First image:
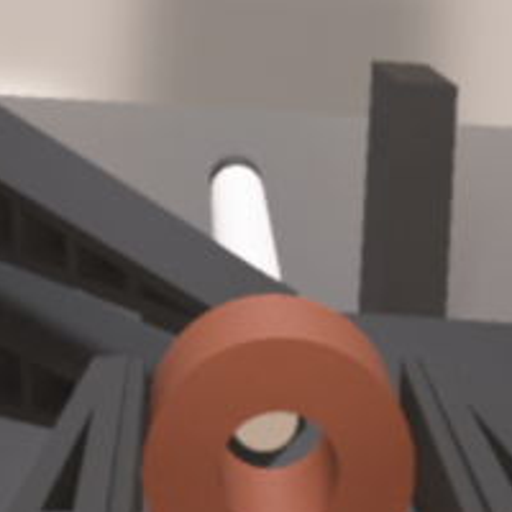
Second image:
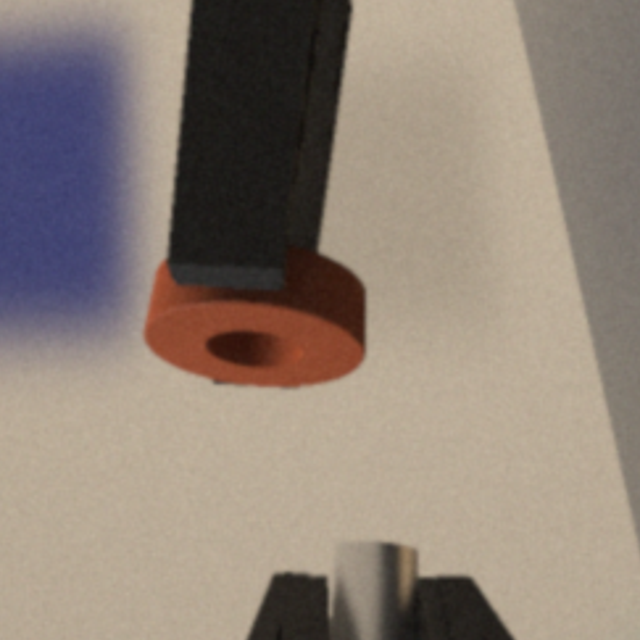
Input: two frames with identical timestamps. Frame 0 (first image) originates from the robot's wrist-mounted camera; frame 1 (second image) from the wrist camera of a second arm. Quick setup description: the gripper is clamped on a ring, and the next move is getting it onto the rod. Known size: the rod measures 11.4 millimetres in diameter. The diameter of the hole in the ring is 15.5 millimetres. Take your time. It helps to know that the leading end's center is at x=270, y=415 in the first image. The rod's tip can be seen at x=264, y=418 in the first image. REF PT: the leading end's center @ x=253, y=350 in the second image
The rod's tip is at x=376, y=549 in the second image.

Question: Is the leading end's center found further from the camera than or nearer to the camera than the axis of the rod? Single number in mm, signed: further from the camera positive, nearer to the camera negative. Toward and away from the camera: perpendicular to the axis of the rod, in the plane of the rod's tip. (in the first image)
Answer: -20

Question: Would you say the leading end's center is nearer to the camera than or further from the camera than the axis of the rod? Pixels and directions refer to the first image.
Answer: Nearer

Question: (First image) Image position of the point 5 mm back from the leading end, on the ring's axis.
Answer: x=274, y=442

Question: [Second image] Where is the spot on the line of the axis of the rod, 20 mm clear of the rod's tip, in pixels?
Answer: x=377, y=396

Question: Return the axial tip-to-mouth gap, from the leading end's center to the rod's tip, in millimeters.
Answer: 25 mm

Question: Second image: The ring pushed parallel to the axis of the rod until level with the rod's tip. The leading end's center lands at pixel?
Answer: x=232, y=536

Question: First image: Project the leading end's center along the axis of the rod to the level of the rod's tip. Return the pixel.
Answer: x=256, y=308
